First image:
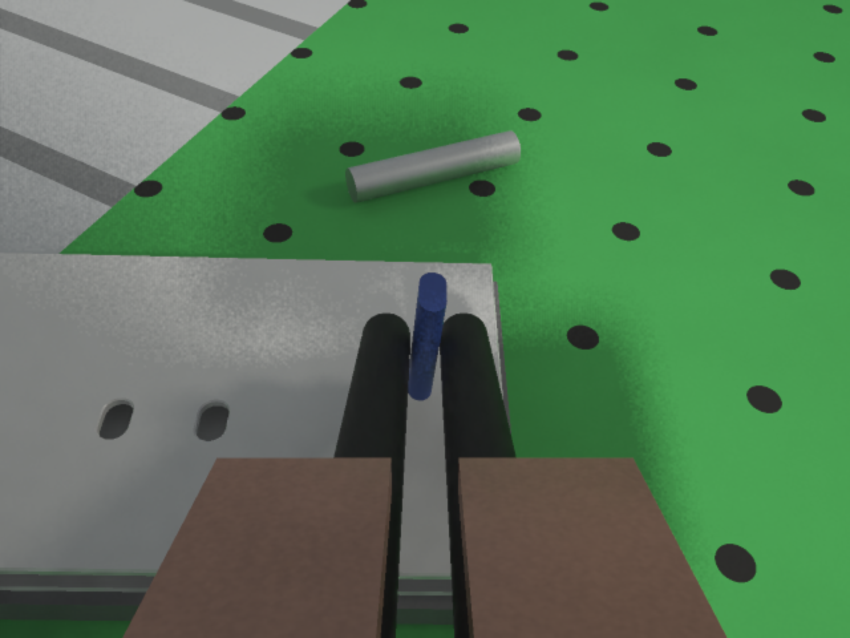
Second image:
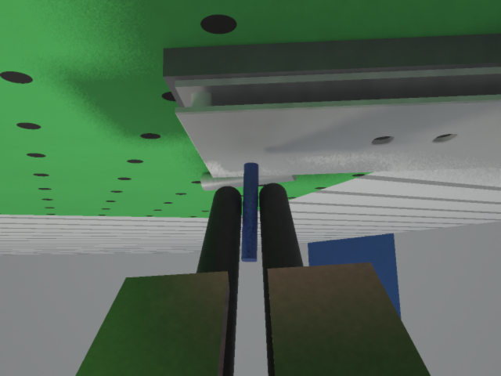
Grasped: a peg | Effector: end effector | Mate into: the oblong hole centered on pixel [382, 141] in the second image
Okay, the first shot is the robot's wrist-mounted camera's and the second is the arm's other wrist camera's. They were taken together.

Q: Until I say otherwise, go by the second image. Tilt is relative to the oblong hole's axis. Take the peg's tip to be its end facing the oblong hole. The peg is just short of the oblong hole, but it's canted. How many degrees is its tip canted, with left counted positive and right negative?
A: -2°
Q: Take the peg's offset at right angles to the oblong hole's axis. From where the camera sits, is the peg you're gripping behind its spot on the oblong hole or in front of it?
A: Behind
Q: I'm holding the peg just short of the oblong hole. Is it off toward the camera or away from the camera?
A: It's off away from the camera.
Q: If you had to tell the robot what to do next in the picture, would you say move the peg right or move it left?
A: I'd say move it right.
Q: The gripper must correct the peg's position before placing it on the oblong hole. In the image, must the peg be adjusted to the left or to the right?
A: To the right
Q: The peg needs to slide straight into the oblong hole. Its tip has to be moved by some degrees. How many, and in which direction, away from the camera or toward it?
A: 7 degrees, toward the camera.
